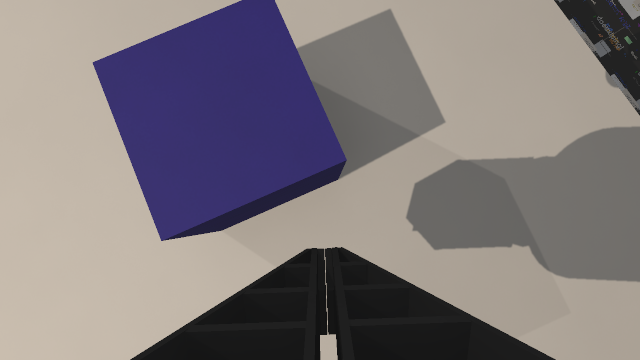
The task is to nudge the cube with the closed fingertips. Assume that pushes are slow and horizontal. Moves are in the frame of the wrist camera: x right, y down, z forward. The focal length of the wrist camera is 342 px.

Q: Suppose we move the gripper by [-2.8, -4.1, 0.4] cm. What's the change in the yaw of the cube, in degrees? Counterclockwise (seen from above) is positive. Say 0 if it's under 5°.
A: 0

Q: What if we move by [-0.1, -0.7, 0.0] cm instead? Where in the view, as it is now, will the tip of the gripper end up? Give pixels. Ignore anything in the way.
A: [321, 248]

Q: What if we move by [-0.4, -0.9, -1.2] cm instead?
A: [311, 247]
